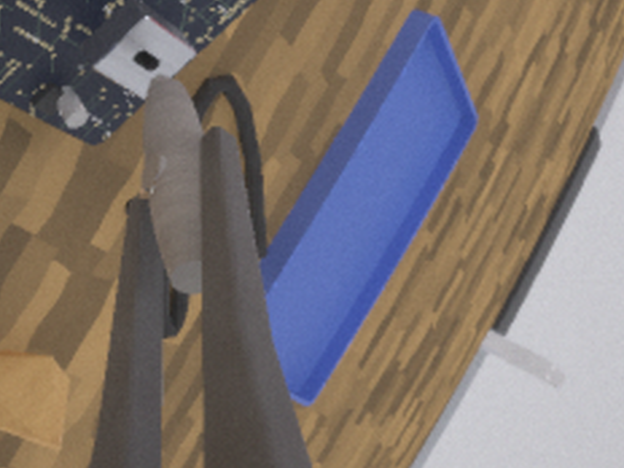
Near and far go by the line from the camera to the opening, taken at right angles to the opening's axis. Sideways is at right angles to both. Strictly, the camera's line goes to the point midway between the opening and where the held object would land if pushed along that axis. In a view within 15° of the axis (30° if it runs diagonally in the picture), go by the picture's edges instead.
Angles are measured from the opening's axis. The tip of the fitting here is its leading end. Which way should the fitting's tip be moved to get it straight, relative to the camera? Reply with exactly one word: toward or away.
toward

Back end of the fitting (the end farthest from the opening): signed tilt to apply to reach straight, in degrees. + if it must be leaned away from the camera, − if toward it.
21°

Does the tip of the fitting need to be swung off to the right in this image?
No.

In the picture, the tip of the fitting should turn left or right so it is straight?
left

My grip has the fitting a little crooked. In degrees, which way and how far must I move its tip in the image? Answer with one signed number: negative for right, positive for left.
15°

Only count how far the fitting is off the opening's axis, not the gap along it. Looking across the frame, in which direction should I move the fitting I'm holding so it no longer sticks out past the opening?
To the left.
